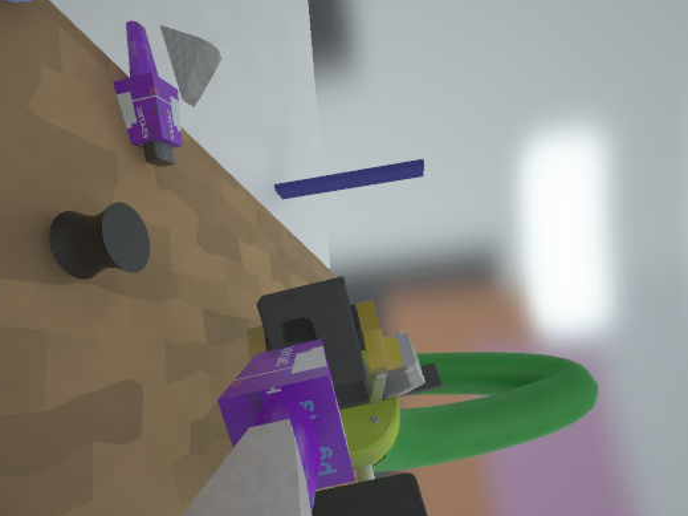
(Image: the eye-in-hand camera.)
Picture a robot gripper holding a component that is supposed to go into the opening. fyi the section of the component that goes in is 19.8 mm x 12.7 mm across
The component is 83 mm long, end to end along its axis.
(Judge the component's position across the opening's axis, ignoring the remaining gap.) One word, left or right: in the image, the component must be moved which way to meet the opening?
left

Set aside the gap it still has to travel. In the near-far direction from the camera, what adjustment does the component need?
Move it nearer the camera.

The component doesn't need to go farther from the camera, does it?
No, it doesn't.

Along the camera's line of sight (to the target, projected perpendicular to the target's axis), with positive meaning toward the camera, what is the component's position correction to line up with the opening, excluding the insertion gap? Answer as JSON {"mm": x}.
{"mm": 2.1}
